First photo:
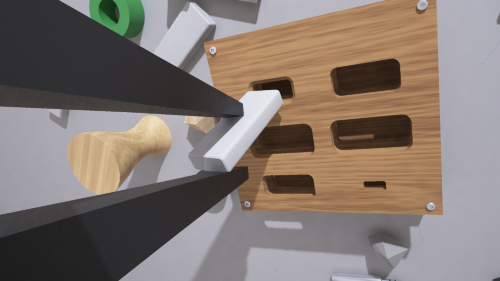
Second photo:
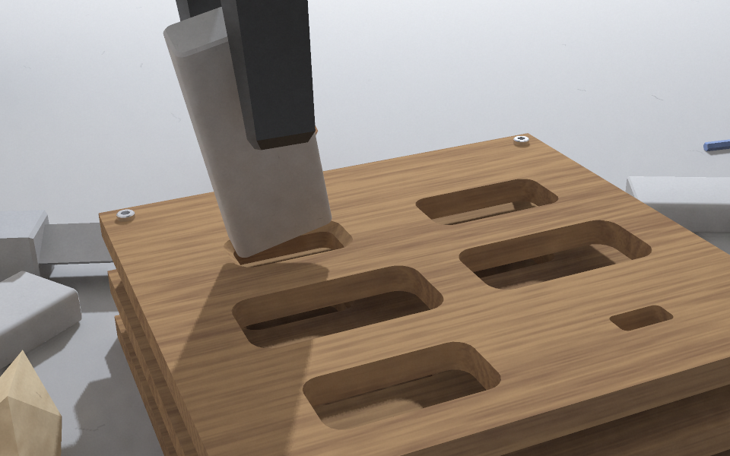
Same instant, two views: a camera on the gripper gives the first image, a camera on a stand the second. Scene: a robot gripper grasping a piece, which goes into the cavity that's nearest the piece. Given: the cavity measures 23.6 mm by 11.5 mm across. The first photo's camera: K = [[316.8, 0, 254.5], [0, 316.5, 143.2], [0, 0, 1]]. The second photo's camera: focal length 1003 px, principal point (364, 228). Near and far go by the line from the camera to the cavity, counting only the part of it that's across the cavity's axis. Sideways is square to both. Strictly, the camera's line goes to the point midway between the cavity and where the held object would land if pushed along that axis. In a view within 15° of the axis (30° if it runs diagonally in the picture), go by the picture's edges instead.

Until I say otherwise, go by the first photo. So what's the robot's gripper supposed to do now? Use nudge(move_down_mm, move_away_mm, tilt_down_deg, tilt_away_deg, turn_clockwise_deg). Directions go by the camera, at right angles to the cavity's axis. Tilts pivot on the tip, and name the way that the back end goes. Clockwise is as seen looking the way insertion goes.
nudge(-0.7, -2.7, -12, -20, 0)
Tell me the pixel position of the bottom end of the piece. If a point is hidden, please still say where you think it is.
(265, 97)
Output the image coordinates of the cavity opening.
(271, 92)
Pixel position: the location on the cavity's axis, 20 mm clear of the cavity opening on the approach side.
(258, 100)
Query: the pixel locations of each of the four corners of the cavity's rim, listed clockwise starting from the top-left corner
(250, 85), (289, 79), (292, 99), (254, 104)
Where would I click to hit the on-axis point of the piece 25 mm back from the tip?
(242, 124)
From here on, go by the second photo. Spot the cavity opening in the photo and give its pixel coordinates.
(288, 242)
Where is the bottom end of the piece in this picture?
(280, 227)
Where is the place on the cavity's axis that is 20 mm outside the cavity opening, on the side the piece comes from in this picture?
(283, 158)
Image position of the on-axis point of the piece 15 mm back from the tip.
(267, 179)
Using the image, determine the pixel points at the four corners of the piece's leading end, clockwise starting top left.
(229, 232), (316, 196), (331, 222), (242, 259)
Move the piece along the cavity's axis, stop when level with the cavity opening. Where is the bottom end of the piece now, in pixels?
(281, 247)
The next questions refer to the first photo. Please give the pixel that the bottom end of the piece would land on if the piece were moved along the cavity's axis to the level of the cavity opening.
(268, 95)
